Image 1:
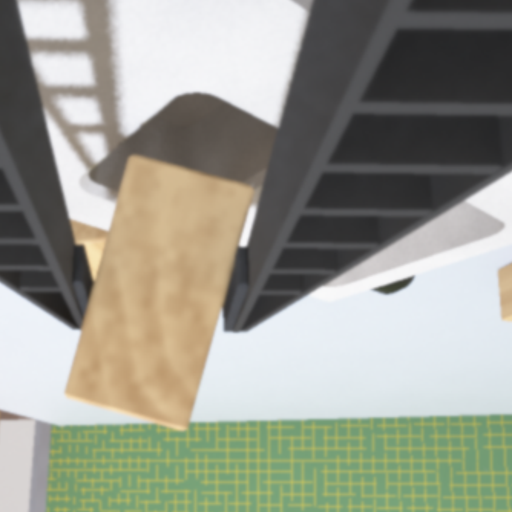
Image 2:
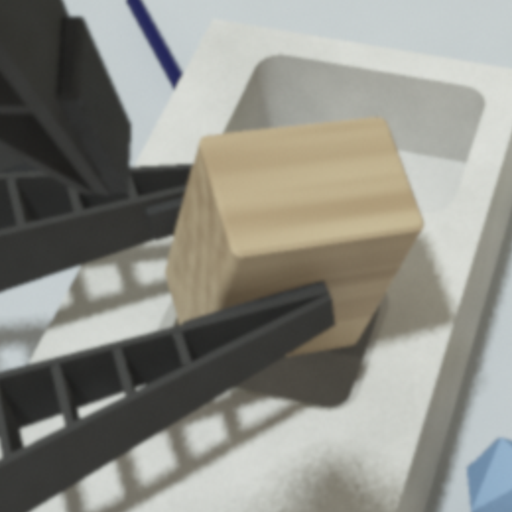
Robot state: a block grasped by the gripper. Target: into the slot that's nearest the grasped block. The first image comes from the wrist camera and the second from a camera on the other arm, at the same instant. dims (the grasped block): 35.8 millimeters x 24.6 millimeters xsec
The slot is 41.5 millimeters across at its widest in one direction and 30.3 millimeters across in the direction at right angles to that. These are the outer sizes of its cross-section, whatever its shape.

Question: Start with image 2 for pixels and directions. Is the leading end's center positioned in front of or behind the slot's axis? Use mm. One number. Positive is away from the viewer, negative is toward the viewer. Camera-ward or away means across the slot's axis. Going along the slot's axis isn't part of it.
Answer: 0.5
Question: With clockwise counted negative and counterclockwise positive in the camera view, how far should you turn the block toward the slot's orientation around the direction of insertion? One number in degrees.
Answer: -35°
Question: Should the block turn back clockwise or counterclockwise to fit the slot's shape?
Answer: clockwise
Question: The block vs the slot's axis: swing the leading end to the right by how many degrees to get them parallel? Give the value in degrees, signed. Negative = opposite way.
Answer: 15
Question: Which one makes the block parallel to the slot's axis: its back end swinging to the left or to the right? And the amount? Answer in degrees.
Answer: 15 deg left
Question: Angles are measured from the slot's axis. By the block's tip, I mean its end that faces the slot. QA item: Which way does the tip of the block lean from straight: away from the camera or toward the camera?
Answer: The tip leans 12° away from the camera.
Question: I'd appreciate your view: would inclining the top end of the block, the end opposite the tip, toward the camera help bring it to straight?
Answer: No
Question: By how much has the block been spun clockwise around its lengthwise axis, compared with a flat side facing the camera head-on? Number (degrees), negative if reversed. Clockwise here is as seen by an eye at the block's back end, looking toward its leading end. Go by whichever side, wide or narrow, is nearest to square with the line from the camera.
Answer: -36
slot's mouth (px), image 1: (187, 169)
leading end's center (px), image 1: (190, 195)
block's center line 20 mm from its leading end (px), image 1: (165, 286)
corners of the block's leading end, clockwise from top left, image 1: (132, 153), (252, 185), (235, 228), (143, 202)
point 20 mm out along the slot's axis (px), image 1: (185, 256)
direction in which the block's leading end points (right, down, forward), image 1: [0.27, -0.96, -0.03]
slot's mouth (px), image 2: (269, 326)
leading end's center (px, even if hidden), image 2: (261, 306)
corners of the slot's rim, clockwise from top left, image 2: (202, 254), (384, 291), (344, 406), (151, 363)
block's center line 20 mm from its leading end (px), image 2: (281, 258)
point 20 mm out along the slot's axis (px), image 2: (261, 266)
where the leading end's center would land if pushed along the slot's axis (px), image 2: (264, 325)
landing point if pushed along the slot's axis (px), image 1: (191, 167)
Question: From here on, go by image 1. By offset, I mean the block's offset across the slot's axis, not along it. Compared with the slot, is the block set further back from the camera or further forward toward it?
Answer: Further forward
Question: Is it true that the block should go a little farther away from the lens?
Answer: Yes
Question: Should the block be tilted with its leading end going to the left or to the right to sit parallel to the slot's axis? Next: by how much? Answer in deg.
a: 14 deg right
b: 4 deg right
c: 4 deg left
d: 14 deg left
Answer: d
